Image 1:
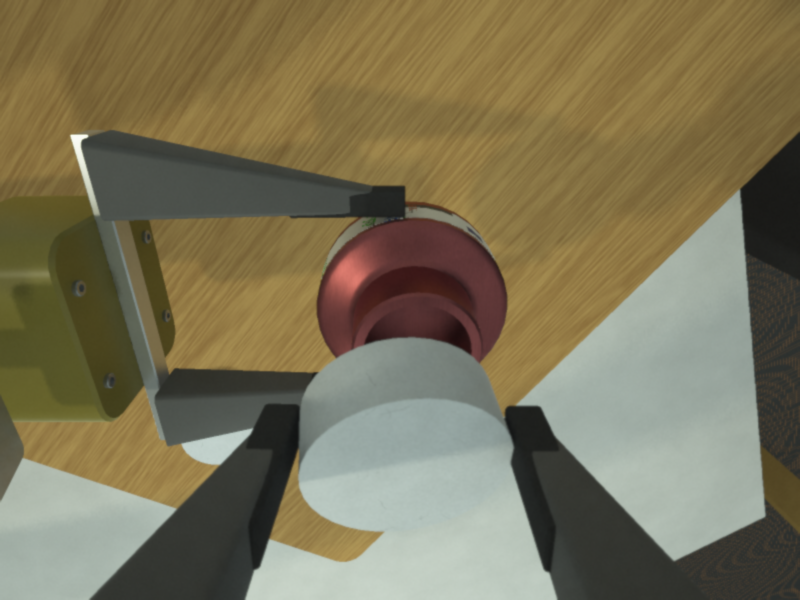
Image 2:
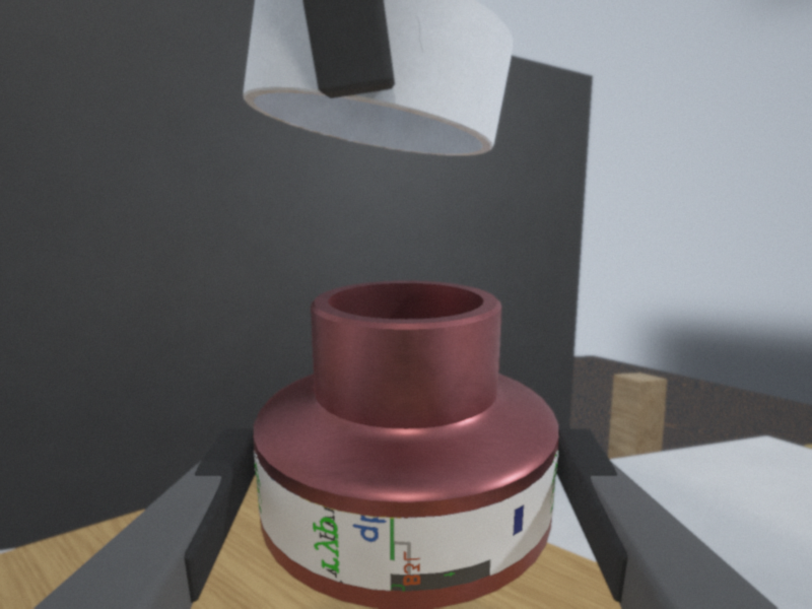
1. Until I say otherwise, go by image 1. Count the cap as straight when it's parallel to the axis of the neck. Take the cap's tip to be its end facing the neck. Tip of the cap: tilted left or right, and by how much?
Left by 5°
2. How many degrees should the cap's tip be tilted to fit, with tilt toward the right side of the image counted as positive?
5°
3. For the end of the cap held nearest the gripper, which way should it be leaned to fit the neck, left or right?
left
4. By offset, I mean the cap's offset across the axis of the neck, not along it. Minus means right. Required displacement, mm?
-6.4 mm
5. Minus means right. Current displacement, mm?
6.4 mm
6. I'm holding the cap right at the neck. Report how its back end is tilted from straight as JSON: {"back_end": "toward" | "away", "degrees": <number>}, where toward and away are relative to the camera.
{"back_end": "away", "degrees": 10}
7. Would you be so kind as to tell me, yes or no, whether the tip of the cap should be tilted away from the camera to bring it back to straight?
Yes
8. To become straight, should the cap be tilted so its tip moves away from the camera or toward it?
It should be tilted so its tip moves away from the camera.
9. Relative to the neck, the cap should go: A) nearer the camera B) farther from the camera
B
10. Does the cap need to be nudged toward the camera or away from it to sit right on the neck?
Away from it
